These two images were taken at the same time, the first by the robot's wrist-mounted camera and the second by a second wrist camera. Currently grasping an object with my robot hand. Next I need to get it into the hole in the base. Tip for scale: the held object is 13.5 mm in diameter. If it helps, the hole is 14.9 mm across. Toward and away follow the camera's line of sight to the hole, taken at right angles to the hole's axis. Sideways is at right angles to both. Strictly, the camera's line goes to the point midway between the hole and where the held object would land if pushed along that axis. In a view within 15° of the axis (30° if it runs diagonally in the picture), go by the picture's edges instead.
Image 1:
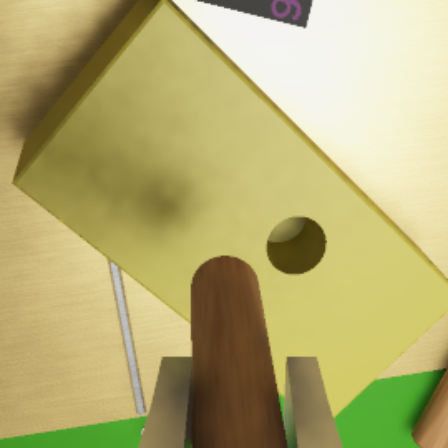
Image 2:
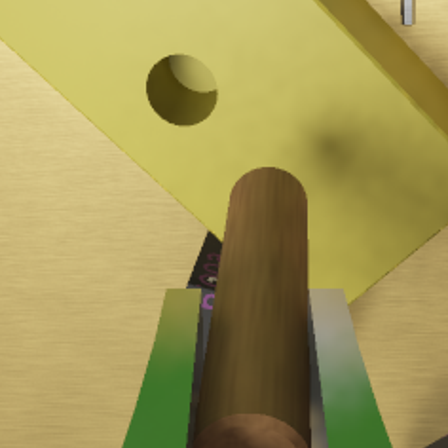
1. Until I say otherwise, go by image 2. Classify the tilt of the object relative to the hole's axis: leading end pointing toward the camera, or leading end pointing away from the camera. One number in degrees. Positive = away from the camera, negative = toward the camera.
2

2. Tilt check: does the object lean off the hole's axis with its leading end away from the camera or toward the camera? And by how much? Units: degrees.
2° away

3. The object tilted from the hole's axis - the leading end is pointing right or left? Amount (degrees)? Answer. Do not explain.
4° left

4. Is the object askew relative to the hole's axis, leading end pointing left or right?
left

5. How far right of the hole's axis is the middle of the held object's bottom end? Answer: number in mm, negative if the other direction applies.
23.0

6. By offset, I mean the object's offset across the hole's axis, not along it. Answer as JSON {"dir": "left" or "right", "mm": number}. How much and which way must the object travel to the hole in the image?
{"dir": "left", "mm": 23.0}
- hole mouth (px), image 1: (296, 245)
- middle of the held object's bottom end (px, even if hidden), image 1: (224, 286)
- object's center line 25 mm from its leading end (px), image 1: (230, 343)
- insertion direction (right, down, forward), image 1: [-0.15, -0.51, 0.85]
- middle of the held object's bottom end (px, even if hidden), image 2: (268, 201)
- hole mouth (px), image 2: (181, 90)
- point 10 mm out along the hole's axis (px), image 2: (172, 106)
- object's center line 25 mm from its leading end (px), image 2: (263, 266)
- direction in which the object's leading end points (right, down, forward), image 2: [0.03, -0.52, 0.85]
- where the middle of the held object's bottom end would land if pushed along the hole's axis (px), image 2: (289, 127)
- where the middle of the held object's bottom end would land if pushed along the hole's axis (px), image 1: (204, 223)
